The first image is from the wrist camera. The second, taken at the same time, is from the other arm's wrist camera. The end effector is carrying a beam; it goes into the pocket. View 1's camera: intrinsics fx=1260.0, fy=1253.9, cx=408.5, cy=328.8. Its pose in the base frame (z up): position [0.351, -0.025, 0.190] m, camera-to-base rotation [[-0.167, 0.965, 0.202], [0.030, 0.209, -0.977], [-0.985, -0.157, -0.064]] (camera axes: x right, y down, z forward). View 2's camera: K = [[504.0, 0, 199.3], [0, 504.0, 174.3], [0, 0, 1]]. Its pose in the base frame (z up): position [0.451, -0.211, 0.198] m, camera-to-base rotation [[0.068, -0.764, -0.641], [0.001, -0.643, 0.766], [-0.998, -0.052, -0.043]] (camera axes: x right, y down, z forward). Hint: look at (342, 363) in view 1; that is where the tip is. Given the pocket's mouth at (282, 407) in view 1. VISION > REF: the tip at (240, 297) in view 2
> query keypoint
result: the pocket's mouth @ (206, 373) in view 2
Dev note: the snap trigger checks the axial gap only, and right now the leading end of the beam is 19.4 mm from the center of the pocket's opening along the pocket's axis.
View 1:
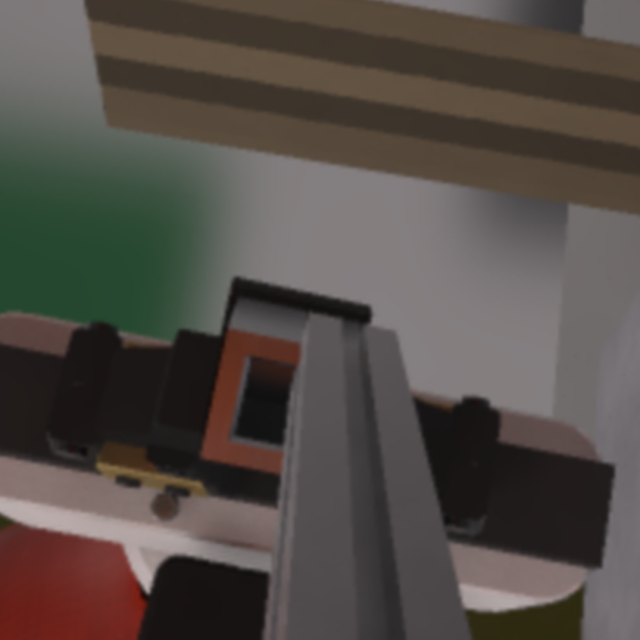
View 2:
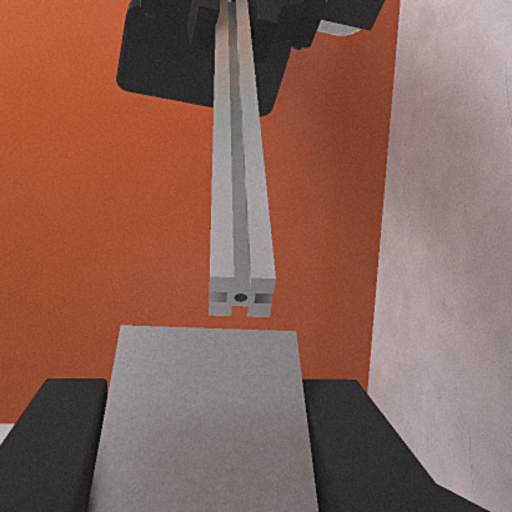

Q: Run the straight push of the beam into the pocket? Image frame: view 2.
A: Not yet. Shift the beam 4.5 mm to the left and 12.3 mm nearer to the camera. Then slide it straight in.
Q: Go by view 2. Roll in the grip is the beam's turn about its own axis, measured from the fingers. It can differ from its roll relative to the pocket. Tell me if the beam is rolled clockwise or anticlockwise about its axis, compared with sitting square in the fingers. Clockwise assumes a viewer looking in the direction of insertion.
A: clockwise
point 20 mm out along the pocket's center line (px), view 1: (276, 455)
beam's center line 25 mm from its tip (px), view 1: (346, 427)
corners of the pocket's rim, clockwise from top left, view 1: (250, 360), (331, 377), (313, 454), (233, 437)
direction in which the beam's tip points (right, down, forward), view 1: [-0.06, -0.21, 0.97]
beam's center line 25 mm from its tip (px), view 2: (237, 192)
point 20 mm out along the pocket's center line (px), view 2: (210, 241)
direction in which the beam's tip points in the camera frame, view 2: [-0.03, 0.64, -0.77]
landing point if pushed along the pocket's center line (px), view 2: (244, 423)
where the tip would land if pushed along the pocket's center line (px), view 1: (340, 327)
